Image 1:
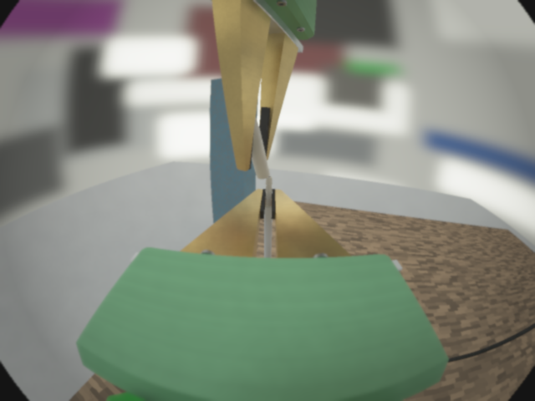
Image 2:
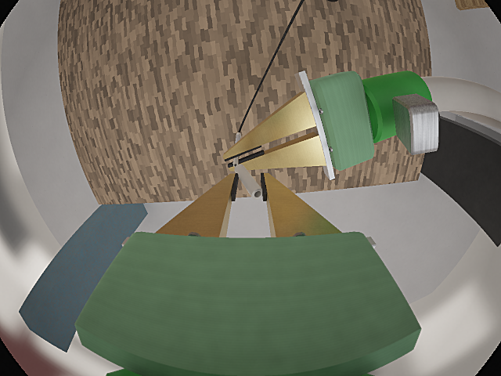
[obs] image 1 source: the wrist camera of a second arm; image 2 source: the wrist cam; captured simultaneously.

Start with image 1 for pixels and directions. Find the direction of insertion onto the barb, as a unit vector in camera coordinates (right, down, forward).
[-0.02, 0.91, 0.42]
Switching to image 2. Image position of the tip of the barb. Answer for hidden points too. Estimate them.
x=235, y=165
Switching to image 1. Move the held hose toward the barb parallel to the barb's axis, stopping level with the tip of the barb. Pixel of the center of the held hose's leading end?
x=263, y=177
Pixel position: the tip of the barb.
x=269, y=176
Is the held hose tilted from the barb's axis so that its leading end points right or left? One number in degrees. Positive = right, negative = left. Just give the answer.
+12
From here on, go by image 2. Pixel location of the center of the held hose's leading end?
x=239, y=168
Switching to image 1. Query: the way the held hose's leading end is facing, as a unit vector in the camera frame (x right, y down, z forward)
[0.19, 0.74, 0.64]
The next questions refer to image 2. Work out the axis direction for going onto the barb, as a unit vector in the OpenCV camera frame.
[-0.04, -0.46, 0.88]
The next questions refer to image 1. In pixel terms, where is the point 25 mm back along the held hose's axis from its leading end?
x=254, y=141
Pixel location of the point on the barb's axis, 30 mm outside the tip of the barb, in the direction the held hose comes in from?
x=269, y=131
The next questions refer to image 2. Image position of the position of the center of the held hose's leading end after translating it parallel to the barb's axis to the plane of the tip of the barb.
x=239, y=168
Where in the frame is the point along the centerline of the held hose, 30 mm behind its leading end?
x=253, y=187
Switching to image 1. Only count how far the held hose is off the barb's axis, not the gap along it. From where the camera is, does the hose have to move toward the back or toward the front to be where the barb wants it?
back
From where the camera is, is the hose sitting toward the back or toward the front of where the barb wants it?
front
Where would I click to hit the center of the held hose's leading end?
x=263, y=175
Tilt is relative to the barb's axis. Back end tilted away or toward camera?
toward
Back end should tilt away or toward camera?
away
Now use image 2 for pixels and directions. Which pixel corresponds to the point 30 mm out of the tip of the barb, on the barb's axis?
x=233, y=182
